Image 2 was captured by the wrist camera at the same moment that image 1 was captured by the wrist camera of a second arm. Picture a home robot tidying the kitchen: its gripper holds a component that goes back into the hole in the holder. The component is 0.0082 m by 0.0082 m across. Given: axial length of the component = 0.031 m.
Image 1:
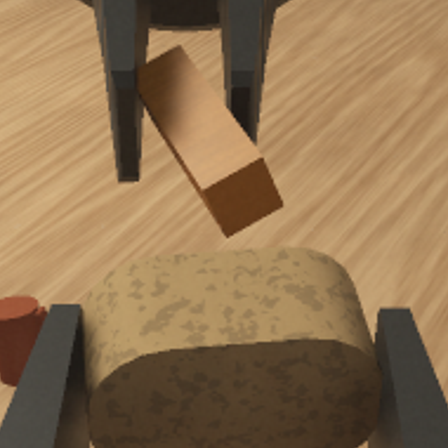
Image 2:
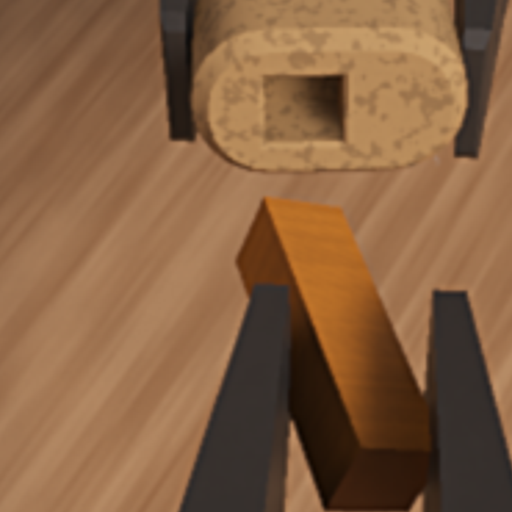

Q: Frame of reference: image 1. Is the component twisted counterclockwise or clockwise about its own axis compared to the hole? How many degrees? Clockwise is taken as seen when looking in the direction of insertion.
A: clockwise, 22 deg
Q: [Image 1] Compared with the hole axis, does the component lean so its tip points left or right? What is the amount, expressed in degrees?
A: right, 13 deg
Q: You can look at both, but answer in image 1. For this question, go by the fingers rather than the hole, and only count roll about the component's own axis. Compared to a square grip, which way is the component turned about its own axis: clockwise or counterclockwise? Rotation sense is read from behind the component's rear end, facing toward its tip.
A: clockwise
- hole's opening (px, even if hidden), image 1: (245, 306)
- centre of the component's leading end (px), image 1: (244, 198)
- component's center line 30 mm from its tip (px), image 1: (168, 87)
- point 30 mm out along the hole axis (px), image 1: (213, 154)
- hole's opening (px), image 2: (303, 112)
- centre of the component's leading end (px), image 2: (287, 234)
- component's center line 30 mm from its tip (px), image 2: (380, 469)
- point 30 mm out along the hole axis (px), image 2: (320, 302)
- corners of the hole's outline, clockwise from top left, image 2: (263, 79), (344, 77), (342, 143), (265, 145)
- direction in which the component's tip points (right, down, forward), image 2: [-0.30, -0.72, 0.62]
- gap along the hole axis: 20.1 mm
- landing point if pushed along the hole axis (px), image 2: (279, 112)
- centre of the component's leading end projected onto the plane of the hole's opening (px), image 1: (269, 304)
